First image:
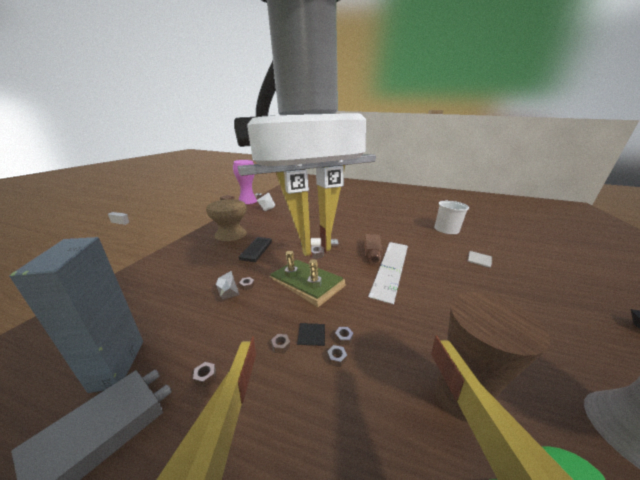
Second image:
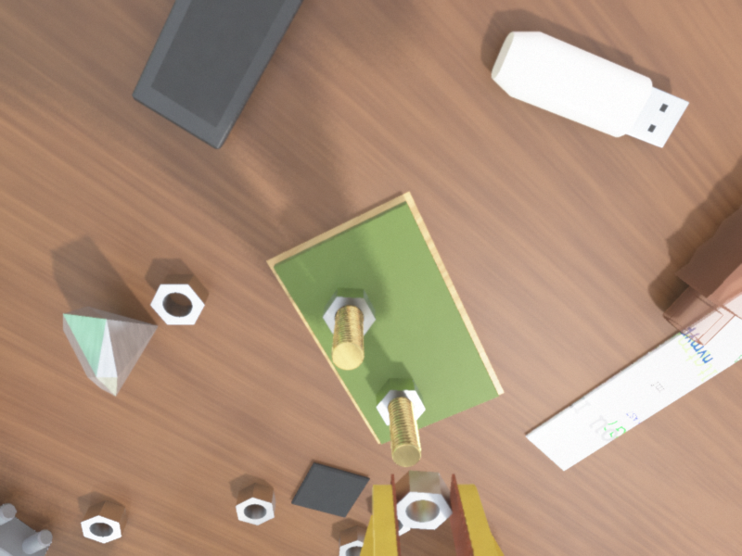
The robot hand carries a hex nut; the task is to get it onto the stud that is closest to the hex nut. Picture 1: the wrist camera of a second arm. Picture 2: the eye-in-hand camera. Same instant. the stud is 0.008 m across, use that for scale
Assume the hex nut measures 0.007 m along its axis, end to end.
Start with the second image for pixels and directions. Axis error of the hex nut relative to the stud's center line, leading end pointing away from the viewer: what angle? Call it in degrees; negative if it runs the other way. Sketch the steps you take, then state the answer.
If it were straight, the hex nut would be seen about 45° from end-on
It's seen about 50° from end-on
Its back end leans 50 - 45 = 5° away from the viewer, so its leading end points toward the viewer
Answer: -5
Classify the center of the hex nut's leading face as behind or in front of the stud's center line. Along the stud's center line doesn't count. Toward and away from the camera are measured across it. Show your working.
The second image: leading end at [420, 488], stud at [406, 456]
The first image: leading end at [317, 255], stud at [313, 261]
Let g be the gap along the axis, d the offset away from the second image's camera, and s the offset to the right in the second image
s ≈ 2.6 mm
In the second image it looks 8.0 mm out along the axis: 0.67 g + 0.74 d - 0.01 s = 8.0
In the first image it looks 5.5 mm out along the axis: 0.88 g - 0.42 d + 0.22 s = 5.5
Solving: g = 7.5 mm, d = 4.0 mm
Answer: Behind
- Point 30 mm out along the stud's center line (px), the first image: [311, 233]
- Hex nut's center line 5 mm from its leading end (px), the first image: [316, 250]
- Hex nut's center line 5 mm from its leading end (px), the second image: [422, 504]
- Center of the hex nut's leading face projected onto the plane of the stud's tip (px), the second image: [417, 466]
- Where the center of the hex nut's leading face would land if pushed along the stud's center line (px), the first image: [317, 262]
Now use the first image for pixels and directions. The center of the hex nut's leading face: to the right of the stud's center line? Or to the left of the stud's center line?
Right
